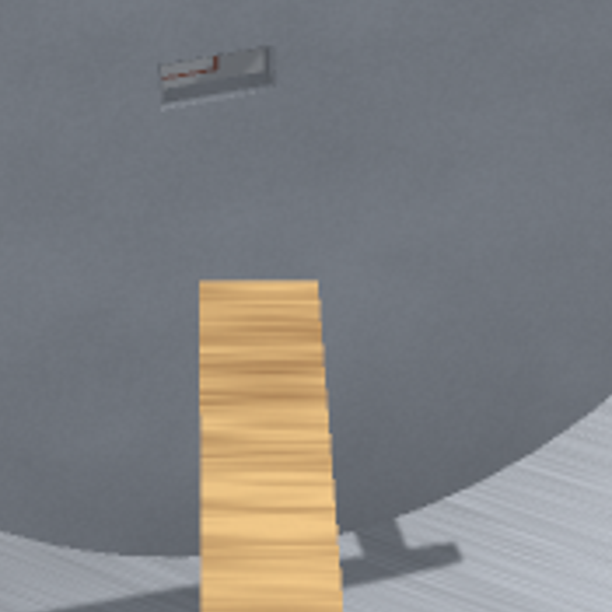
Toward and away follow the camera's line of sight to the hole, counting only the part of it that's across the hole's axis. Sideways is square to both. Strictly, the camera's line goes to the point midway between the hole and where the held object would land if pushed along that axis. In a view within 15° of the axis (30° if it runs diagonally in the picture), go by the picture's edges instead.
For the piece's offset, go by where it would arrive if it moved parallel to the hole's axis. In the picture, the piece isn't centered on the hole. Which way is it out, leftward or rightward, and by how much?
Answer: Leftward, 5.4 mm
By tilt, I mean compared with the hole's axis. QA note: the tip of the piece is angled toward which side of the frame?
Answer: Right
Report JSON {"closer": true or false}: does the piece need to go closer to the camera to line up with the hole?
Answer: {"closer": true}
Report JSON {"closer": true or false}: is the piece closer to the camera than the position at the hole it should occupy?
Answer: {"closer": false}
